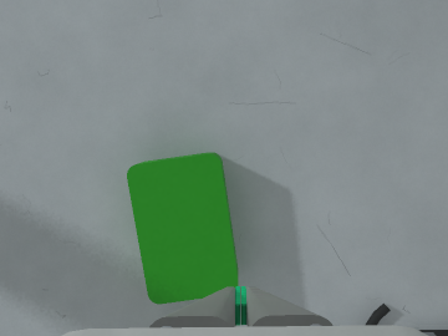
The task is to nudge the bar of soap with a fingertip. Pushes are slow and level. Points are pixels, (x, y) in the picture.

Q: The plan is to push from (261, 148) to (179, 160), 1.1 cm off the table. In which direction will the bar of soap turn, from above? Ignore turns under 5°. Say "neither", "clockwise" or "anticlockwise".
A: anticlockwise
